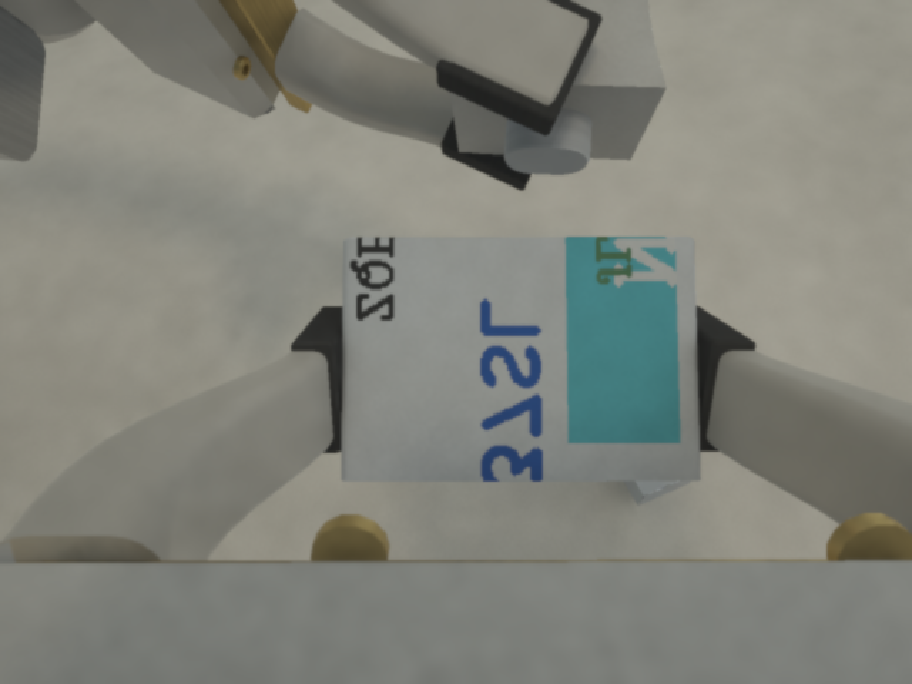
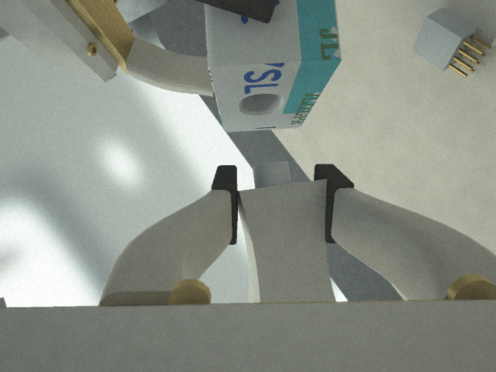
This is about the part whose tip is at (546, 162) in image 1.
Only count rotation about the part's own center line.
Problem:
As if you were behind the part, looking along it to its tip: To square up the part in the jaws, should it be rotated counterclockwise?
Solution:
yes
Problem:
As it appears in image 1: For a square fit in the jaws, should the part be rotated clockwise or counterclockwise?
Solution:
clockwise
